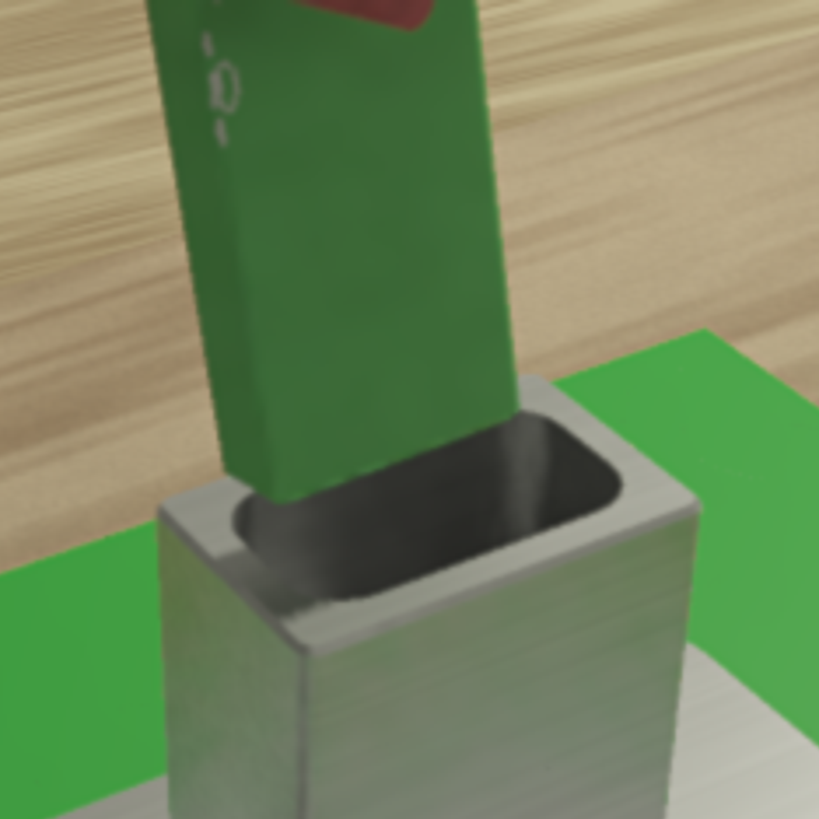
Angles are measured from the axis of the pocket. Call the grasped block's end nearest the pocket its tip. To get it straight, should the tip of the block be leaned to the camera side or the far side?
Lean it 10° to the far side.
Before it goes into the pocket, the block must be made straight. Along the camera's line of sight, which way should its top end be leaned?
Toward the camera
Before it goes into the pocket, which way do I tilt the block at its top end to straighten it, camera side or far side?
Camera side
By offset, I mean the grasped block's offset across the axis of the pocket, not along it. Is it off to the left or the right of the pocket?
left
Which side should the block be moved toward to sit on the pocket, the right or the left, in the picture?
right
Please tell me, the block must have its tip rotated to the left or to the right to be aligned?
To the left.
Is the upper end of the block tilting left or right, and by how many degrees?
Left, 8 degrees
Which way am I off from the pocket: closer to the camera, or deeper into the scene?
Closer to the camera.
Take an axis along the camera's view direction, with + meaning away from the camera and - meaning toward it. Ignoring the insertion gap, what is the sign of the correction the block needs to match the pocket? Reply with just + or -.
+
